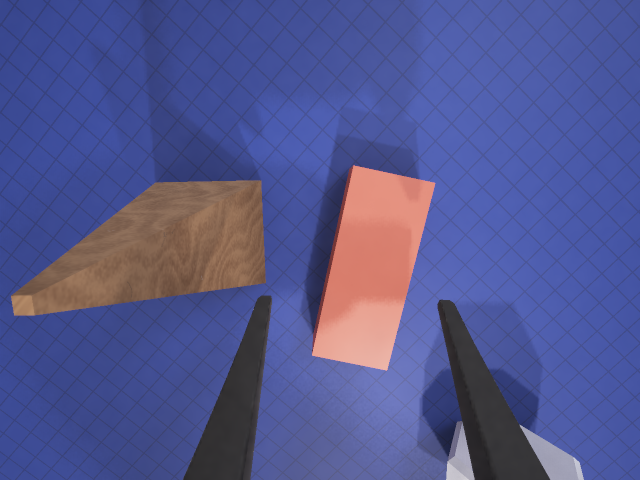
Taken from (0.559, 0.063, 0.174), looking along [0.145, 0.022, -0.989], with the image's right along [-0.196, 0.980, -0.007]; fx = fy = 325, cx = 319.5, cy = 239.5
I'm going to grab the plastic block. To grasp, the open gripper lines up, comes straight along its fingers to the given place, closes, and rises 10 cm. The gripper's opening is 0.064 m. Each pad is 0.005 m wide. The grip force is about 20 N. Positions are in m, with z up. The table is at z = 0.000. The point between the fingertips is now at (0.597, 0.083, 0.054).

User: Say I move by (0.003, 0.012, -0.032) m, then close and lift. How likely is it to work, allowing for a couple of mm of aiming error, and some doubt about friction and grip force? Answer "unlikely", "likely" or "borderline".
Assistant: borderline

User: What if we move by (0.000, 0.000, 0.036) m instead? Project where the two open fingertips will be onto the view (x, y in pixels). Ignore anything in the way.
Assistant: (251, 340) and (484, 346)

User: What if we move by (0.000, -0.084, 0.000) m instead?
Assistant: (54, 255) and (222, 259)
